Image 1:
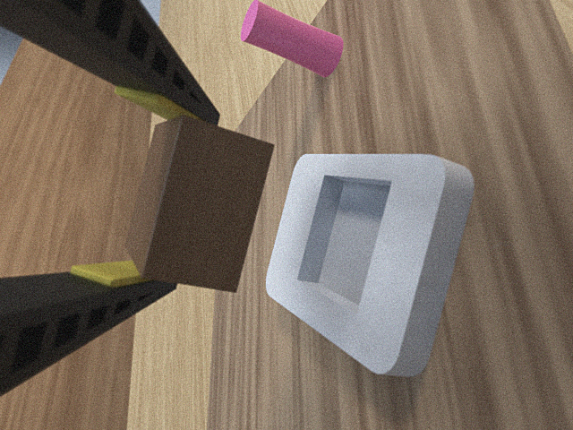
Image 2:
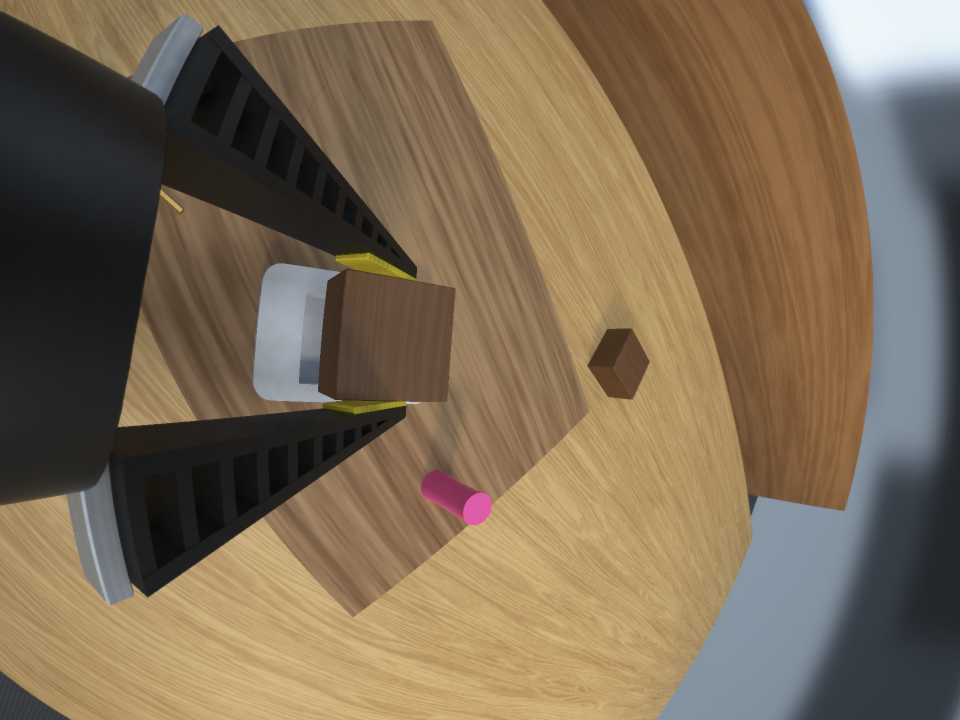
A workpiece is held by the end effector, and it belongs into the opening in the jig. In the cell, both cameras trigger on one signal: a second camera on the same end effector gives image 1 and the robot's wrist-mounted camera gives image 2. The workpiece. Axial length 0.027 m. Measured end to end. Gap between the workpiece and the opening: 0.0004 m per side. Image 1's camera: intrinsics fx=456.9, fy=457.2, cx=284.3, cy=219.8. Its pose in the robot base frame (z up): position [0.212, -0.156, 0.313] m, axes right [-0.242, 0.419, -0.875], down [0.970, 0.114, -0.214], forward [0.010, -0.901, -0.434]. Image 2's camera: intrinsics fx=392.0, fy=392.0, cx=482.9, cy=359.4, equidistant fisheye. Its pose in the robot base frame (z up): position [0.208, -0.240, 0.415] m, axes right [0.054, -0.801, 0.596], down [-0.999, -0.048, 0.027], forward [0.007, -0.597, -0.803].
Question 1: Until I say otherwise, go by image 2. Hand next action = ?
It's lined up and straight, so push it straight in.
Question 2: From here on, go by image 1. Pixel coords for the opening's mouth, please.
(338, 236)
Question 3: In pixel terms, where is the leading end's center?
(232, 210)
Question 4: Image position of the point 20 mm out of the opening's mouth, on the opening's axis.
(290, 224)
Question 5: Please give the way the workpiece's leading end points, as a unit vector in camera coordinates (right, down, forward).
[0.87, 0.22, 0.43]
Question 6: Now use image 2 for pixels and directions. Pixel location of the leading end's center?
(372, 340)
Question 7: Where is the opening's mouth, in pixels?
(344, 342)
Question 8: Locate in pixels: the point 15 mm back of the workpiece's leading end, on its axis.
(386, 340)
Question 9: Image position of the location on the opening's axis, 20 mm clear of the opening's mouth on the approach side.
(356, 341)
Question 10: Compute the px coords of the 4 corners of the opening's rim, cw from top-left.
(306, 293), (387, 304), (380, 387), (298, 383)
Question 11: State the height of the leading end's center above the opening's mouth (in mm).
41.7
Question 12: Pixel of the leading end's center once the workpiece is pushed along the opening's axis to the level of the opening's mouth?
(344, 341)
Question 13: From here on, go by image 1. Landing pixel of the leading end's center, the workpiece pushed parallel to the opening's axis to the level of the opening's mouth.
(338, 236)
